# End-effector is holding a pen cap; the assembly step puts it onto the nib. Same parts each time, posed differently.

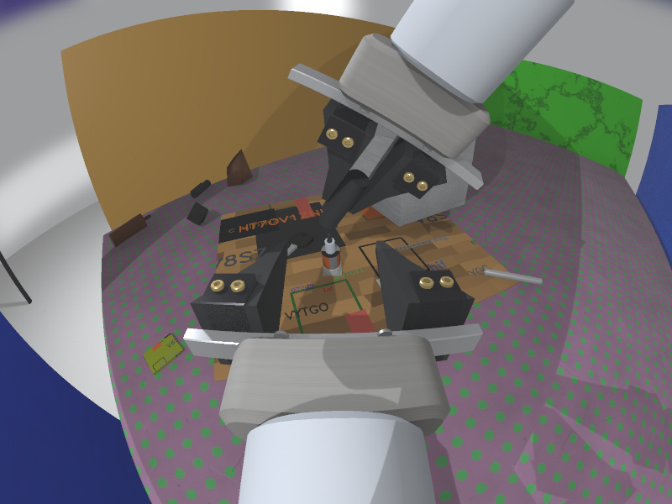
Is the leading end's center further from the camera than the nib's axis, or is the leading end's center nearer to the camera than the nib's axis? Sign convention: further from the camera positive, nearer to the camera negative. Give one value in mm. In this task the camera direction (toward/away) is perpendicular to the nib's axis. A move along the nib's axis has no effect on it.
-5.8

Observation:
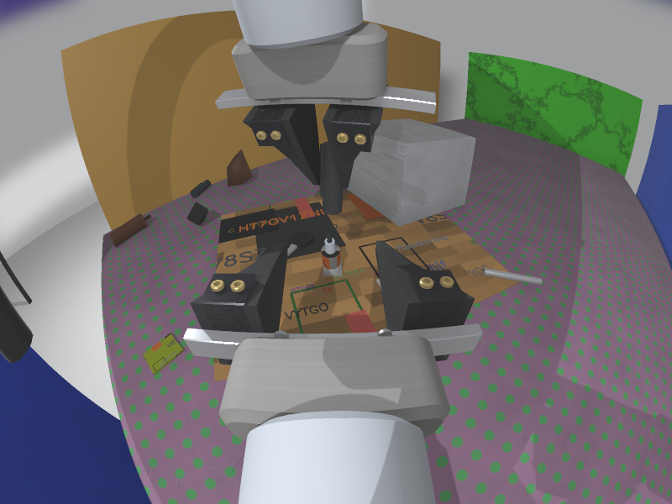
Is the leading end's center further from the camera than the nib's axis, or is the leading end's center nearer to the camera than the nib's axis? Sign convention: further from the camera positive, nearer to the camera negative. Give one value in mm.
-2.0

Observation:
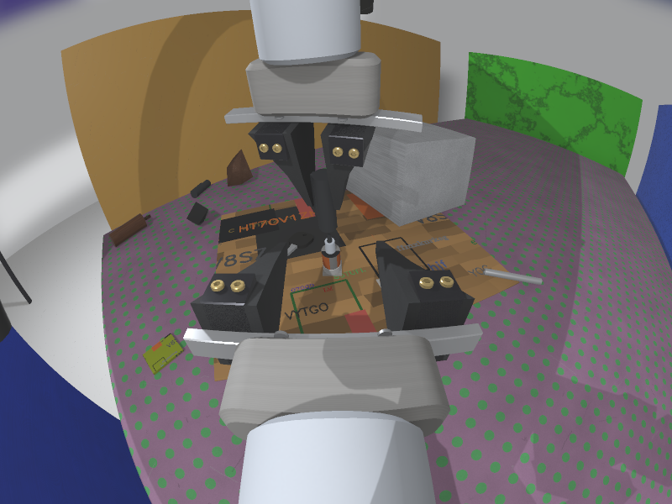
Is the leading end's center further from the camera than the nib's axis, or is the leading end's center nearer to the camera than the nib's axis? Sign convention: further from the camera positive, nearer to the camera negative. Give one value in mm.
0.0

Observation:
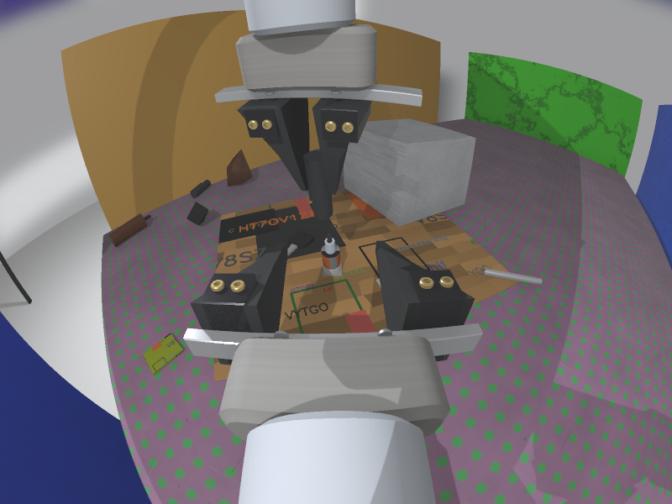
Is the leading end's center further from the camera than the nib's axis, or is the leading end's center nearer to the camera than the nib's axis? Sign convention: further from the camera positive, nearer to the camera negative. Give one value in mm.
-1.0
